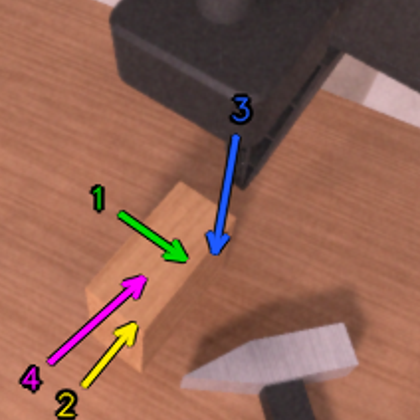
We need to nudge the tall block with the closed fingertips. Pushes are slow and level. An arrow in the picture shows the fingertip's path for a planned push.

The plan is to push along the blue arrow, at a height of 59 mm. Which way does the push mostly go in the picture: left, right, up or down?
down

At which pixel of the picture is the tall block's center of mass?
[159, 281]

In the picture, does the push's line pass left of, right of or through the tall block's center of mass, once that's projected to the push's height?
Right of it

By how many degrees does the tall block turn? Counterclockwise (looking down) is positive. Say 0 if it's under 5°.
-19
